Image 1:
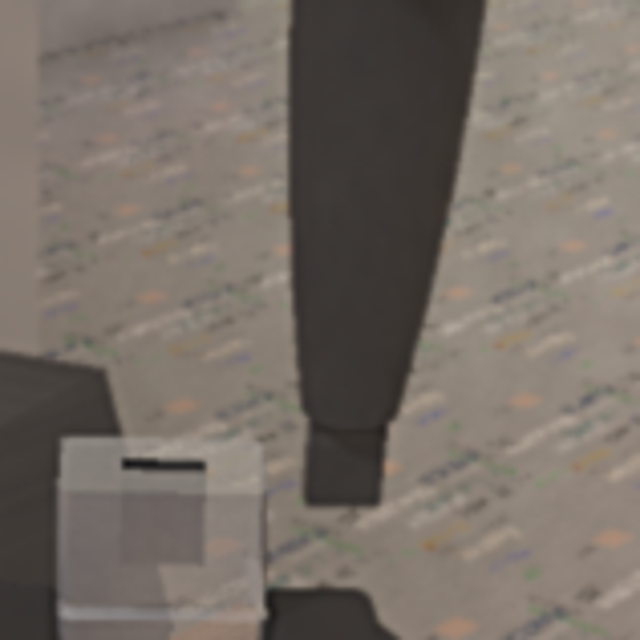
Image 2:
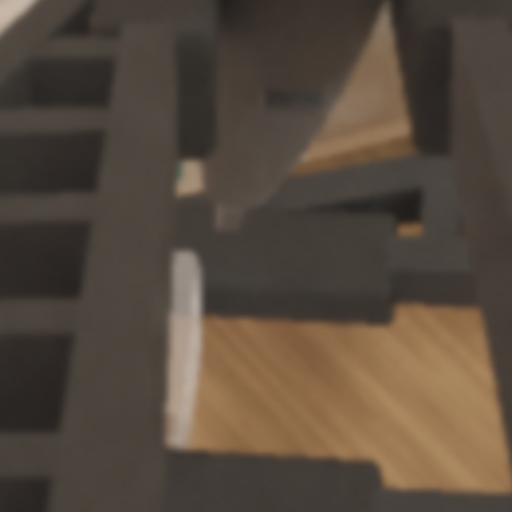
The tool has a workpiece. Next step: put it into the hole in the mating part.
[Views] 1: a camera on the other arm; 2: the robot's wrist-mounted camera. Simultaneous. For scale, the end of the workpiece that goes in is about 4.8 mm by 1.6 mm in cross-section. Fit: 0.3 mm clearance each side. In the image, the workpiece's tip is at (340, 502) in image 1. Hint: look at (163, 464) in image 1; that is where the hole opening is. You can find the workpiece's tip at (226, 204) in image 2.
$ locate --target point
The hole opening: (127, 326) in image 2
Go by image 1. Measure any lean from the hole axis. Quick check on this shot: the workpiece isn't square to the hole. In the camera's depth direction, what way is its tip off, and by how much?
Away from the camera, 7°
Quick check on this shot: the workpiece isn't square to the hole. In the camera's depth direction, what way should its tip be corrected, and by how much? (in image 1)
Toward the camera, 7°
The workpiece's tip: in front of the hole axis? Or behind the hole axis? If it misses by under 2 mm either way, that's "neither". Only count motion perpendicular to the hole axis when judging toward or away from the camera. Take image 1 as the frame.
In front
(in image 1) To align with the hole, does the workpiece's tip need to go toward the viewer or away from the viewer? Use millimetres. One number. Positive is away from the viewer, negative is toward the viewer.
+6
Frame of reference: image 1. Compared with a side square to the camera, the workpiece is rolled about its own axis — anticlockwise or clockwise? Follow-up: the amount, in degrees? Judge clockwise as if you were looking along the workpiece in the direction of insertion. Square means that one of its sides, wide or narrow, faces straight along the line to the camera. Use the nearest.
Anticlockwise, 13°
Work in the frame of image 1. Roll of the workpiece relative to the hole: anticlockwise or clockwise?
Anticlockwise
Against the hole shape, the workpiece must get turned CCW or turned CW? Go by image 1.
CW
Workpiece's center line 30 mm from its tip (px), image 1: (384, 36)
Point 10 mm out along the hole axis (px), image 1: (166, 316)
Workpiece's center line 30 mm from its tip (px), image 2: (279, 51)
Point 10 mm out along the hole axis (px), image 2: (122, 286)
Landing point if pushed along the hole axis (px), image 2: (226, 205)
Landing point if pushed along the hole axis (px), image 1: (340, 506)
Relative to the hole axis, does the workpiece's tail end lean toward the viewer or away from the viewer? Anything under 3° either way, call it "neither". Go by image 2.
neither
